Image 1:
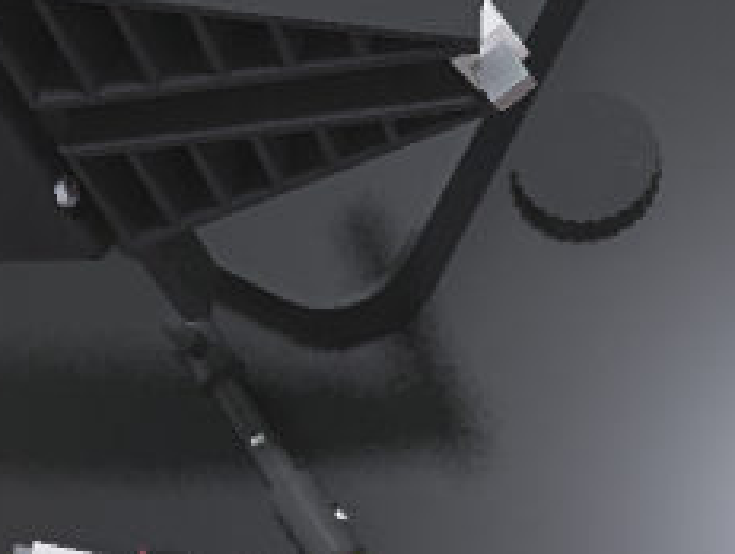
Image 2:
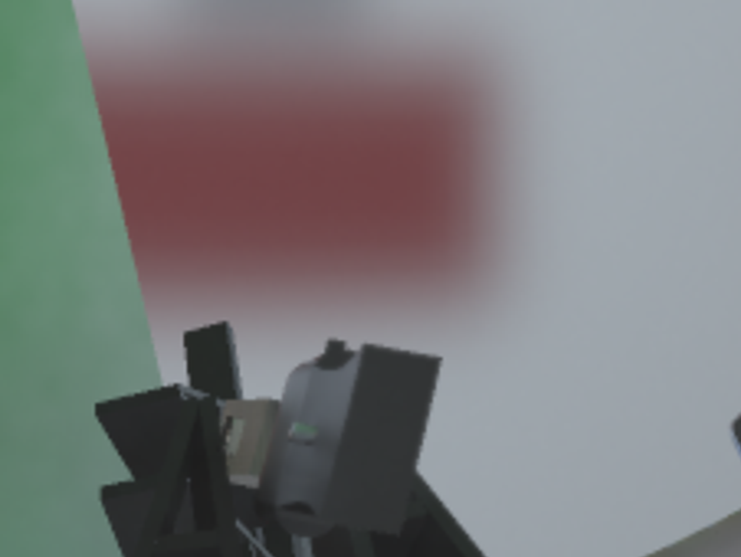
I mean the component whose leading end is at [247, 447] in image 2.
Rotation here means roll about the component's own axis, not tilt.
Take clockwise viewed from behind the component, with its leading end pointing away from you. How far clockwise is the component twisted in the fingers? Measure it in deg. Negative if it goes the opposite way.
20
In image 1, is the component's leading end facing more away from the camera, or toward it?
Toward
